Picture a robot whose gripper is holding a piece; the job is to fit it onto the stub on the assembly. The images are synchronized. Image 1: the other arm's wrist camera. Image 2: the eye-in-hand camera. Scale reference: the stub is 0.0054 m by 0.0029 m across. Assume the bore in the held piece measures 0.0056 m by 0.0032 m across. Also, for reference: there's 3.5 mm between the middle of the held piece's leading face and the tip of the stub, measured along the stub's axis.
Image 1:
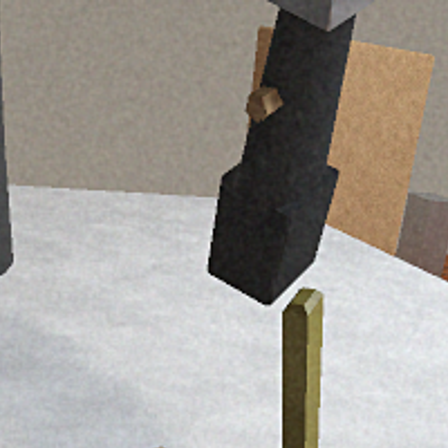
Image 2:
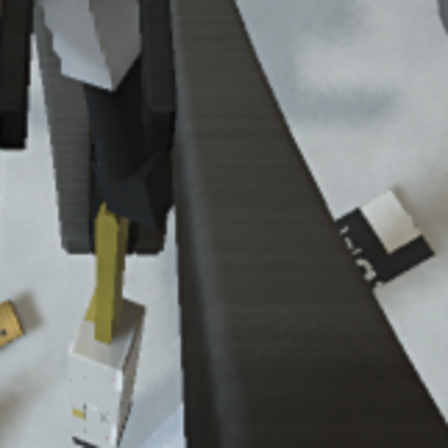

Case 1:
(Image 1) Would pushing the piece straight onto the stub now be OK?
Not yet. Swing the piece's rear end 11° to the left and 13° away from the viewer, pivoting on its leading end. Twist it 9° anticlockwise, as seen from its rear end. Move the piece 4.6 mm to the right. Then push it straight on.
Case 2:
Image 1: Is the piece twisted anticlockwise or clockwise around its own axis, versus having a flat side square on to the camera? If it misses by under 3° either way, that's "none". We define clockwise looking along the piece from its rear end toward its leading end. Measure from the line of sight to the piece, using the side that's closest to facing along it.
Clockwise
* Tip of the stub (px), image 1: (303, 296)
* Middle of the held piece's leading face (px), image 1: (261, 267)
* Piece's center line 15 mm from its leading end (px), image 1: (290, 136)
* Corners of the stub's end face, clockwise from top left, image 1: (303, 287), (315, 289), (304, 305), (291, 303)
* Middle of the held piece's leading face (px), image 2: (150, 189)
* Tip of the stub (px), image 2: (114, 201)
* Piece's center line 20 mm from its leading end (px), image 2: (122, 89)
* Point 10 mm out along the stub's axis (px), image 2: (115, 171)
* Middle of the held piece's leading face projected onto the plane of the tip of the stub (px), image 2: (149, 199)
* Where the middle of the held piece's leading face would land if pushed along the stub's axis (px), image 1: (262, 297)
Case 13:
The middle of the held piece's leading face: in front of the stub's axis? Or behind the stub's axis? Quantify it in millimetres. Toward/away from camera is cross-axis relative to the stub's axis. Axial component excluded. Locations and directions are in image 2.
Behind, 0.9 mm
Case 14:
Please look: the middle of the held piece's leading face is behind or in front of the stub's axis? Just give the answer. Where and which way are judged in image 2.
Behind
